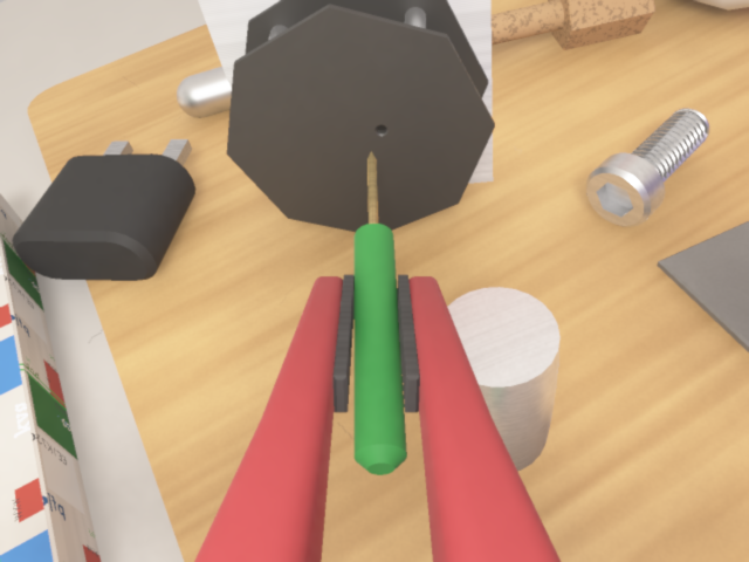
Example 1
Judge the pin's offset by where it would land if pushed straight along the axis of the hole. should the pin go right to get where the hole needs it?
yes

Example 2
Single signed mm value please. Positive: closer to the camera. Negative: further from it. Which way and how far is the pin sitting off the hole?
-0.7

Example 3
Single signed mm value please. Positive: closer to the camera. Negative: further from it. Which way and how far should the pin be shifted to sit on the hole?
0.7

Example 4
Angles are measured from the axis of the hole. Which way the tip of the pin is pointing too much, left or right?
It points too much to the left.

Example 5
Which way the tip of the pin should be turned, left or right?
It should be turned to the right.

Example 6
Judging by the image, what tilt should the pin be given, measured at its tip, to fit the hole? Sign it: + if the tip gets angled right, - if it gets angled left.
3°
